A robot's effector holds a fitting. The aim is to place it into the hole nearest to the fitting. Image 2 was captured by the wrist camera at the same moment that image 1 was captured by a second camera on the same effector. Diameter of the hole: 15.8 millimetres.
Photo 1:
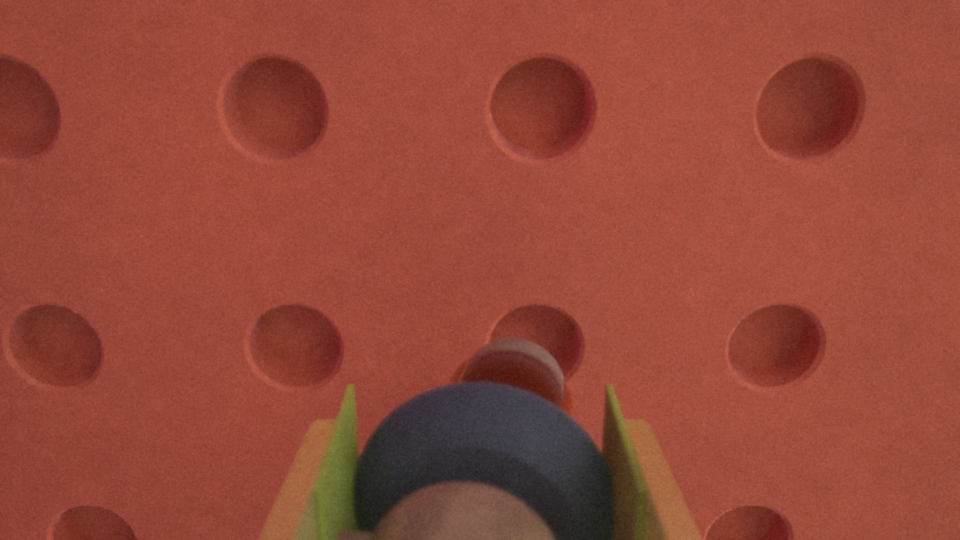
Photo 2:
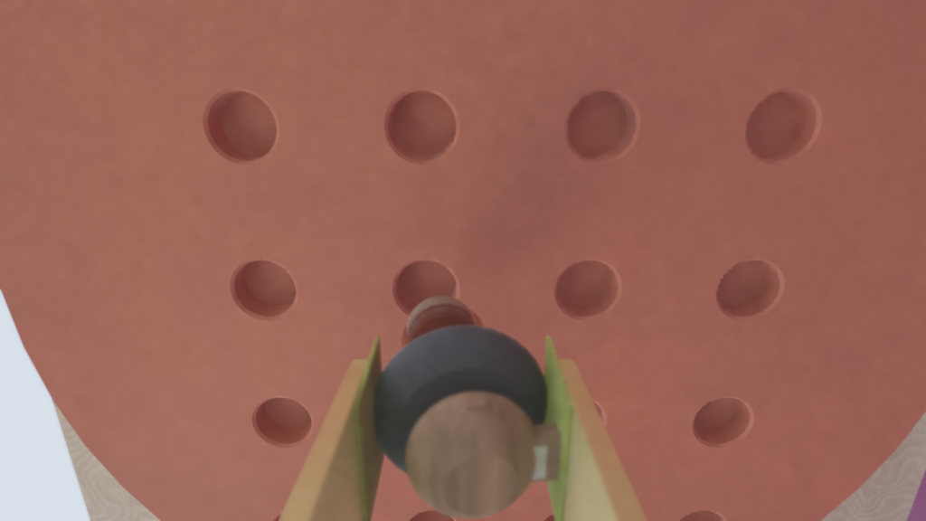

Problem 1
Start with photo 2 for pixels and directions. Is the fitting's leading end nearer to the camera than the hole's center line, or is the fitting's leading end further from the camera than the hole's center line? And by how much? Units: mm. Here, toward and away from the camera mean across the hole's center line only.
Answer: 1.4 mm further
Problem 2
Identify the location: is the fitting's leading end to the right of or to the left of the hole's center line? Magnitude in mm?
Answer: 4.4 mm right
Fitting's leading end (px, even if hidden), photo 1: x=514, y=381
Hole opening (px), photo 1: x=534, y=348
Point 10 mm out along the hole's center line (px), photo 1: x=538, y=375
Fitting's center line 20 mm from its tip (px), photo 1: x=496, y=452
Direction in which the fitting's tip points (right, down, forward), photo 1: [0.16, -0.33, 0.93]
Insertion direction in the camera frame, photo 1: [0.00, -0.34, 0.94]
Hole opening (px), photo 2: x=426, y=290
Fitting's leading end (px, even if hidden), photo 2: x=439, y=324
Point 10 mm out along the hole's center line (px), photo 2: x=423, y=306
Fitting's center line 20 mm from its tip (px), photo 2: x=451, y=372
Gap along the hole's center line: 15.7 mm
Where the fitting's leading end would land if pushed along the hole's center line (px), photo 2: x=442, y=297
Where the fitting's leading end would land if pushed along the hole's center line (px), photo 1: x=510, y=338
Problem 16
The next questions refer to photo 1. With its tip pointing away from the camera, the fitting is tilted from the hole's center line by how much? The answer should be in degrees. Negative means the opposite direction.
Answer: 2
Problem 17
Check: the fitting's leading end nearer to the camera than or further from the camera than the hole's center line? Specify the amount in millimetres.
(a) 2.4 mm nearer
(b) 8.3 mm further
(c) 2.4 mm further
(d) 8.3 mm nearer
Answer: a
